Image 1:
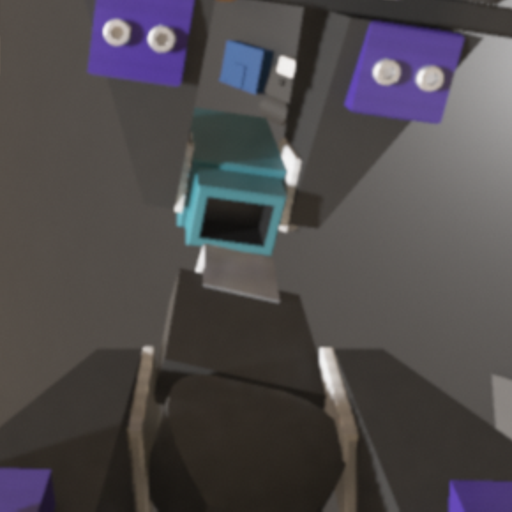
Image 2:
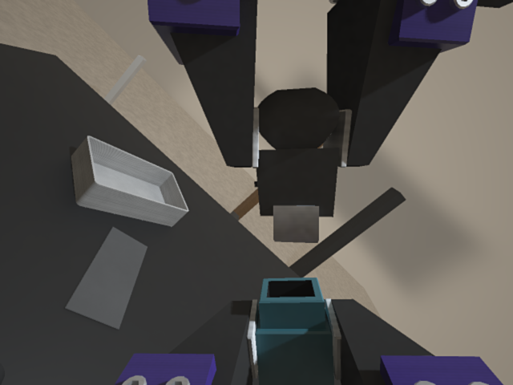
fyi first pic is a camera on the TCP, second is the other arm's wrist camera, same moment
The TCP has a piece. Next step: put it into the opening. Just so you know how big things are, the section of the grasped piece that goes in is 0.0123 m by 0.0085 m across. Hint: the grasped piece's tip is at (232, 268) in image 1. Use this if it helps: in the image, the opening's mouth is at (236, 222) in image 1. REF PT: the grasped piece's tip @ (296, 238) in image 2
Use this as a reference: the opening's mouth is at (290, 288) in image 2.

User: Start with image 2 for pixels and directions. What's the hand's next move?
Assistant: Tilt the piece's rear end 3.2° left and 3.8° toward the camera, pivoting on its tip. Turn it 3.7° counterclockwise, as seen from its rear end. Move the piece 0.0026 m left. Then push it straight in.
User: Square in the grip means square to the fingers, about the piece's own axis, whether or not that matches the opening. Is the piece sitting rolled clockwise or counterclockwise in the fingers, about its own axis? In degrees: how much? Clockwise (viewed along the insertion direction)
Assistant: Clockwise, 17.2°
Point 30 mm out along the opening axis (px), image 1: (257, 334)
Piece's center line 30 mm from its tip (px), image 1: (240, 430)
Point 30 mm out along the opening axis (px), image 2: (284, 189)
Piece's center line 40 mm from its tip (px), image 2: (296, 98)
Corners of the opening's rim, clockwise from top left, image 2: (268, 280), (311, 279), (315, 296), (266, 297)
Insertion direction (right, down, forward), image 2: [0.07, 0.99, 0.13]
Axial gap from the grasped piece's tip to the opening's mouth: 0.0155 m
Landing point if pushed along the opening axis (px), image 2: (298, 288)
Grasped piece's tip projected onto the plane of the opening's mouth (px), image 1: (224, 218)
